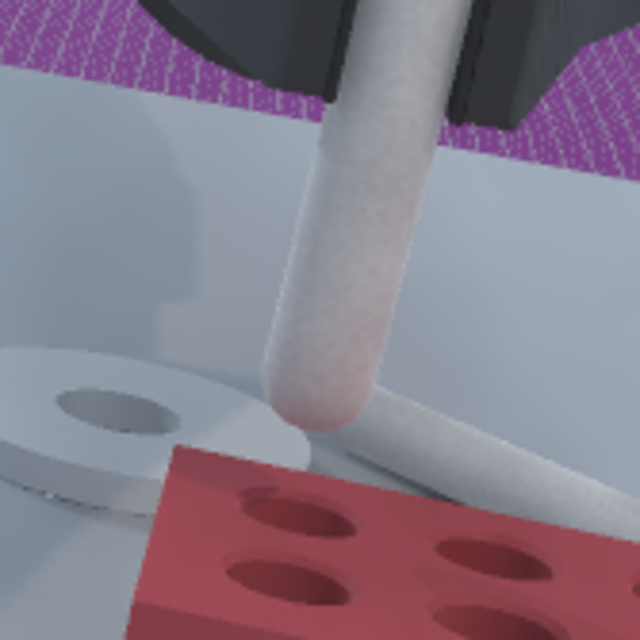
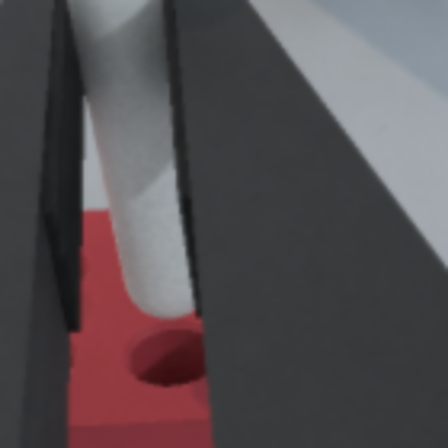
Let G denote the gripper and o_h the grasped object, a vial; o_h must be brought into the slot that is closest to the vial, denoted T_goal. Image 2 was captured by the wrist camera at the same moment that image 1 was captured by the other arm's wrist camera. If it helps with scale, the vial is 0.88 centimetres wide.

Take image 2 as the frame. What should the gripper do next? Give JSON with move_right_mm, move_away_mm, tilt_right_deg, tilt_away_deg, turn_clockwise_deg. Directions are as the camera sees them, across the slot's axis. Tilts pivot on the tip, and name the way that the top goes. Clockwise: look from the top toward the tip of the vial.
{"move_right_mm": -0.9, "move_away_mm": 0.9, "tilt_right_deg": 1, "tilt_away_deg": 0, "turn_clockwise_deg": 0}
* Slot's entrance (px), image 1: [299, 512]
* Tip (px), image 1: [305, 427]
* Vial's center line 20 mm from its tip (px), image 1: [366, 186]
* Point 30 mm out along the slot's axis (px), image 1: [381, 149]
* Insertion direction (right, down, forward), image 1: [-0.14, 0.94, 0.32]
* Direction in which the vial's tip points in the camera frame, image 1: [-0.17, 0.93, 0.32]
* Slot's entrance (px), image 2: [172, 352]
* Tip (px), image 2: [174, 307]
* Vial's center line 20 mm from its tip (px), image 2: [143, 148]
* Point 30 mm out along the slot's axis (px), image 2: [134, 114]
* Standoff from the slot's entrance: 6.8 mm
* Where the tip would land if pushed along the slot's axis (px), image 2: [182, 356]
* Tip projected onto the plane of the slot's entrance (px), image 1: [287, 506]
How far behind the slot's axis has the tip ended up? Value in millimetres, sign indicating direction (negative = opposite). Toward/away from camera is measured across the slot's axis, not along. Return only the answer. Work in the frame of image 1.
0.8
